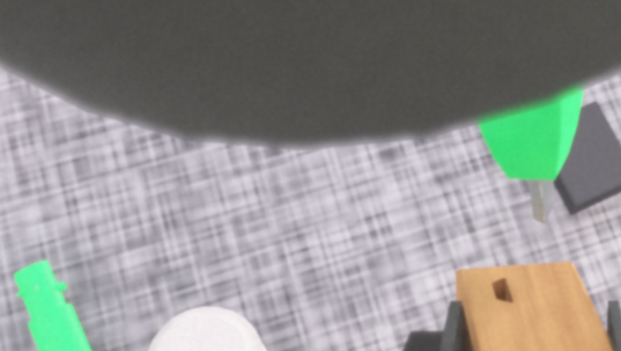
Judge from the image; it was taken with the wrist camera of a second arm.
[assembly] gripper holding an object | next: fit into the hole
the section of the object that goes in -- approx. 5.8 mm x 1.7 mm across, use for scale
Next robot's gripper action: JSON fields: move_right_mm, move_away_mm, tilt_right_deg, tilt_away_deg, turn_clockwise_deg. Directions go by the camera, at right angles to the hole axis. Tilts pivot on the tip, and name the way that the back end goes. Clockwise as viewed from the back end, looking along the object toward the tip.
{"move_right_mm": -4.8, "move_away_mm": -4.3, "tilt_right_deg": 6, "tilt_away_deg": 2, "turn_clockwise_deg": -25}
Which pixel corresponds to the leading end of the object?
[543, 212]
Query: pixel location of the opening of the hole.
[501, 290]
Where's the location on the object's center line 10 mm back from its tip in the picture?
[536, 135]
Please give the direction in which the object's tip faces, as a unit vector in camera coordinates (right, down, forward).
[0.09, 0.91, 0.42]
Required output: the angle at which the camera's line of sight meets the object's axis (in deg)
63
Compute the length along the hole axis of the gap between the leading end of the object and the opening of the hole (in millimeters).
8.3
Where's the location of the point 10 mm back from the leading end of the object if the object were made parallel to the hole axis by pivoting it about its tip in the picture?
[545, 133]
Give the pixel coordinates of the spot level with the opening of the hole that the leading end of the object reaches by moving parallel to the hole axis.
[541, 273]
